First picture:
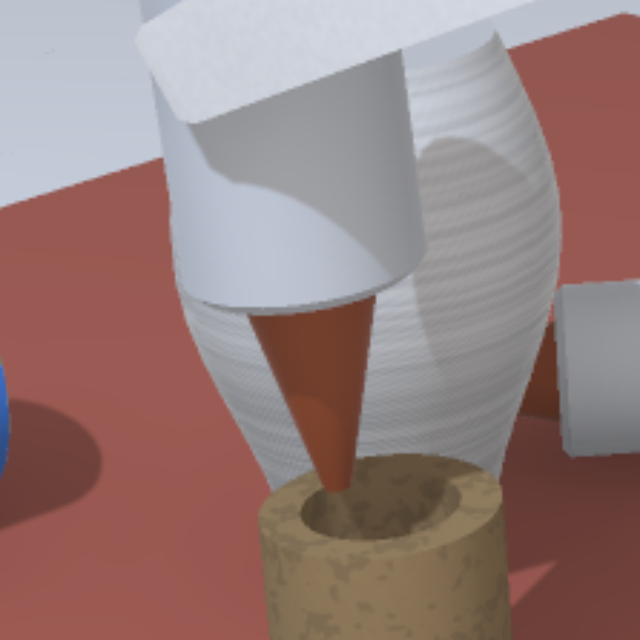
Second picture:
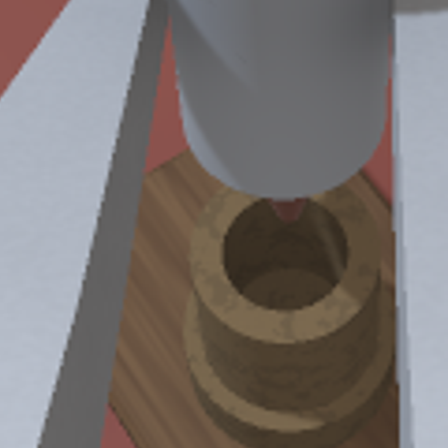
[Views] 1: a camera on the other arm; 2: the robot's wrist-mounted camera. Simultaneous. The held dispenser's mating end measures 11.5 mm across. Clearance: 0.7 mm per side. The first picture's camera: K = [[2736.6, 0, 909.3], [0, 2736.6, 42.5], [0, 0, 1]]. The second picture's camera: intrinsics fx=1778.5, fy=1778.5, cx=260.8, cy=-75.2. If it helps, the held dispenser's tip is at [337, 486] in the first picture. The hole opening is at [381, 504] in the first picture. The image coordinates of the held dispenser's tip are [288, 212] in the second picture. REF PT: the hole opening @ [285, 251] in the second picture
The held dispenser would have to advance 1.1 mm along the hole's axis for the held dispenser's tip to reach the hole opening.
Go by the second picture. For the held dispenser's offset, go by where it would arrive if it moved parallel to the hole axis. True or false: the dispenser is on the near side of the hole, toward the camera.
False
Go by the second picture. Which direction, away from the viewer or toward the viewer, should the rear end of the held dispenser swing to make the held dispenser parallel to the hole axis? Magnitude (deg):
toward, 3 degrees
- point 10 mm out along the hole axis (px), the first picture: [372, 391]
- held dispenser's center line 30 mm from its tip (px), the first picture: [288, 138]
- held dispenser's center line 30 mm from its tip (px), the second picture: [281, 45]
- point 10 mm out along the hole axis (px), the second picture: [282, 207]
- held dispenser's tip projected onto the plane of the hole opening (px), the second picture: [289, 217]
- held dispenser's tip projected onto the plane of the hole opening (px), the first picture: [338, 498]
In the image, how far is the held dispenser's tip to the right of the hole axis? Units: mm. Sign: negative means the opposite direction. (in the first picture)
-3.3
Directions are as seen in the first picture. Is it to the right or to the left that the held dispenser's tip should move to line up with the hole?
right
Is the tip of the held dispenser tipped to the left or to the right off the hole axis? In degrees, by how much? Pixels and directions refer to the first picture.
right, 3 degrees
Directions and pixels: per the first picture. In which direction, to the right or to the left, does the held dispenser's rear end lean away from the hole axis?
left
